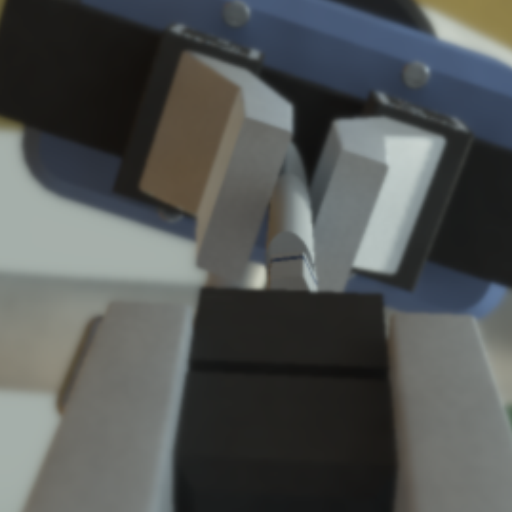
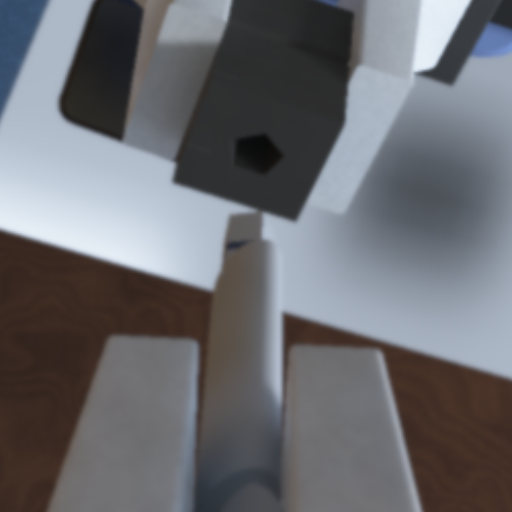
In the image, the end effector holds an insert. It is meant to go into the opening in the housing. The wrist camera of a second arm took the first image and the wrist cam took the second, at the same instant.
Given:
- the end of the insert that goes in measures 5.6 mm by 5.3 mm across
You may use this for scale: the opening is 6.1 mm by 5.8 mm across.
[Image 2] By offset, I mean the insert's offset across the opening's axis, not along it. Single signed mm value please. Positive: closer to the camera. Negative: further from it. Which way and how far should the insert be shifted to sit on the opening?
-3.3
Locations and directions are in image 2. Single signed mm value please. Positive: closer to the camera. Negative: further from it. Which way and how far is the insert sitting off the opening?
3.3
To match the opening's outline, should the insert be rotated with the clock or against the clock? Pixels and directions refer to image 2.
against
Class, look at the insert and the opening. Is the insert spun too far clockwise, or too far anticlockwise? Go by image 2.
clockwise
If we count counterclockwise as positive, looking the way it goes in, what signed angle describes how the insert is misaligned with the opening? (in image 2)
-9°
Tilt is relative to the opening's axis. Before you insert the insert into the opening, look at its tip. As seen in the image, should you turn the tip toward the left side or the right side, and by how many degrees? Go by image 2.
The right side, 3 degrees
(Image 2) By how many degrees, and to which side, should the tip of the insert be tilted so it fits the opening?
3° to the right
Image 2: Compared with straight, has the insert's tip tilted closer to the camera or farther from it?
Farther from the camera.
